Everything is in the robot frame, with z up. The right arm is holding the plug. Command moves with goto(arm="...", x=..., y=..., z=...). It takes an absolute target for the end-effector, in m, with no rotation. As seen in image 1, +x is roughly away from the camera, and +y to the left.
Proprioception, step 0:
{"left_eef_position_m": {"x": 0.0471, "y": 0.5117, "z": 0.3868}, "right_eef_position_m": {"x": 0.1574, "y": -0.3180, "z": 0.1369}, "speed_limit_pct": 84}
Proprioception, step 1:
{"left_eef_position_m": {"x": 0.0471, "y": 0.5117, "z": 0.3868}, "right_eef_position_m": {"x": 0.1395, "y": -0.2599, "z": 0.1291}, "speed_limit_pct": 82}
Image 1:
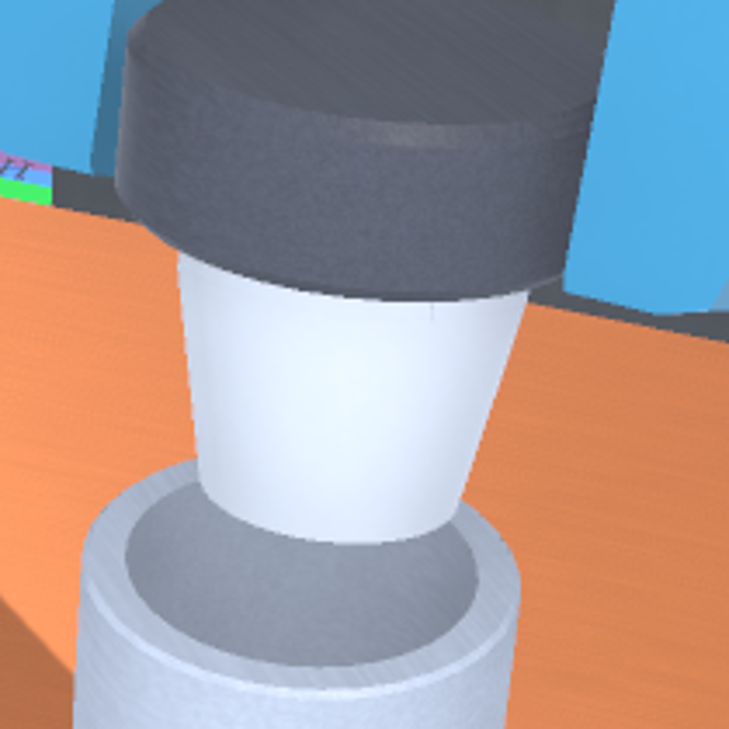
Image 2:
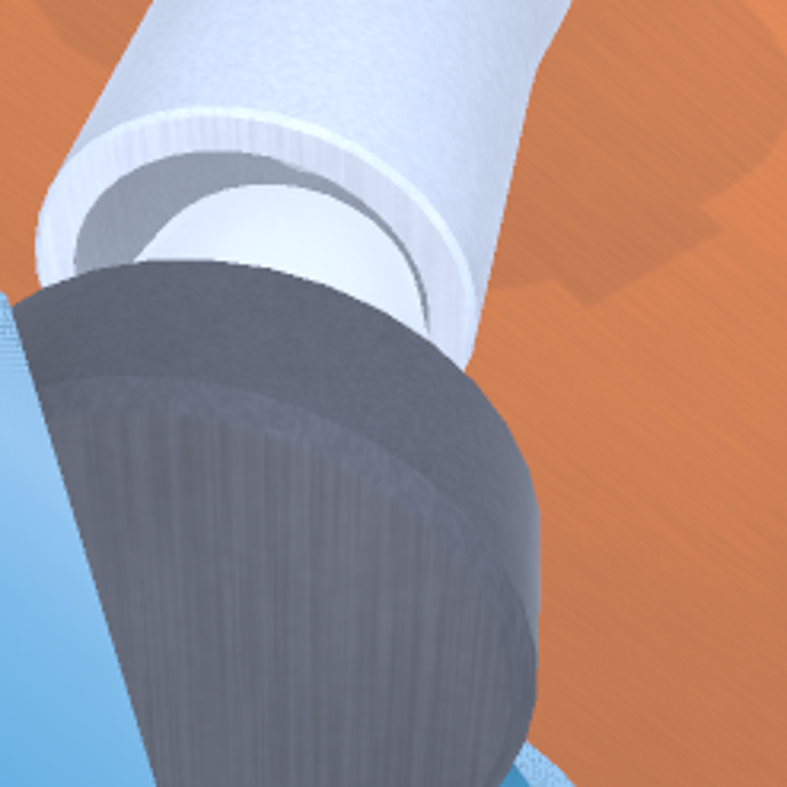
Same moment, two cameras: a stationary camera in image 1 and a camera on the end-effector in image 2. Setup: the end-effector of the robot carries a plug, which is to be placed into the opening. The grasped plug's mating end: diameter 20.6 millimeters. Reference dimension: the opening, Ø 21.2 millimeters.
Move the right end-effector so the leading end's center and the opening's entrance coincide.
goto(arm="right", x=0.1361, y=-0.2583, z=0.1258)

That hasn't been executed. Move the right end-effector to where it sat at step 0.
goto(arm="right", x=0.1574, y=-0.3180, z=0.1369)
